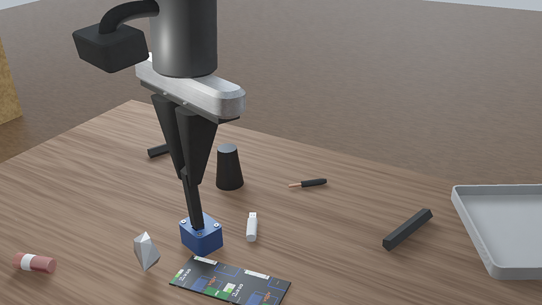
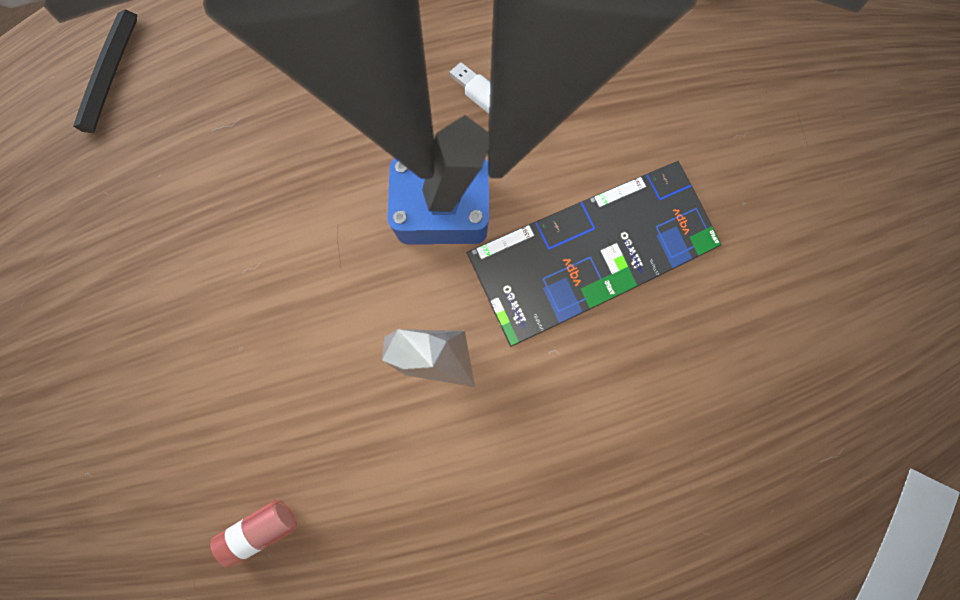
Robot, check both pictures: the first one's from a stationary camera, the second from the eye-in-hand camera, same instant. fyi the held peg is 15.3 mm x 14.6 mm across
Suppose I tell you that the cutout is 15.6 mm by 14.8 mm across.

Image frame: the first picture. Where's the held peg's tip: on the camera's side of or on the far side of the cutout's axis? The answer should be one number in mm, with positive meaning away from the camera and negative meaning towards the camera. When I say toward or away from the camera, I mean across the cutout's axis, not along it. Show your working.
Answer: The first picture: tip at (198, 224), cutout at (198, 226)
The second picture: tip at (440, 196), cutout at (444, 199)
Let g be the gap along the axis, d the offset away from the first picture's camera, and s the offset to the right in the first picture
s ≈ -0.2 mm
In the first picture it looks 3.1 mm out along the axis: 0.8 g + 0.6 d = 3.1
In the second picture it looks -1.3 mm across the axis (right is positive): -0.75 d + 0.66 s = -1.3
Solving: g = 2.7 mm, d = 1.6 mm
So: +1.6
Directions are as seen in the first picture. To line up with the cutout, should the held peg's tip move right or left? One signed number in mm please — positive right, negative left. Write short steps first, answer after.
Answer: Tip at (198, 224), cutout at (198, 226)
Gap along the axis ≈ 2.7 mm
Pushed straight in, it lands at (198, 225)
Its miss has a component of 0.2 px left
Scale that way ≈ 0.9 px/mm
Offset = 0.2 / 0.9 = 0.2 mm
So: +0.2
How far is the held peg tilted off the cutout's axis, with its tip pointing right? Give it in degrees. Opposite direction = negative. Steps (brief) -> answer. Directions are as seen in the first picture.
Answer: Tip at (198, 224)
50 mm back along its center line: (192, 192)
If it were straight, that would be at (193, 186)
The difference has a component of 2.1 px left
At about 0.95 px/mm, that's 2.1 / 0.95 = 2.2 mm
Its tail end leans asin(2.2 / 50) = 3° that way, so its tip points right
So: +3
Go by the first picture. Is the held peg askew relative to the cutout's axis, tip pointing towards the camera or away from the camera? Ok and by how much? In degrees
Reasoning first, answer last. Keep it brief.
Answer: If it were straight, the held peg would be seen about 54° from end-on
It's seen about 43° from end-on
Its tail end leans 54 - 43 = 11° towards the camera, so its tip points away from the camera
So: 11° away
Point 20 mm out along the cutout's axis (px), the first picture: (196, 212)
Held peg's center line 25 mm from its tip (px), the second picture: (445, 184)
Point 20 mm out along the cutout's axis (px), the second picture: (441, 184)
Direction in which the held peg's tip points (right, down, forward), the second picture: [-0.14, -0.03, 0.99]
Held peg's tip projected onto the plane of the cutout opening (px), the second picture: (440, 198)
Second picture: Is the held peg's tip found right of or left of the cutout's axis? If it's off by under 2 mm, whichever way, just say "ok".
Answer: ok
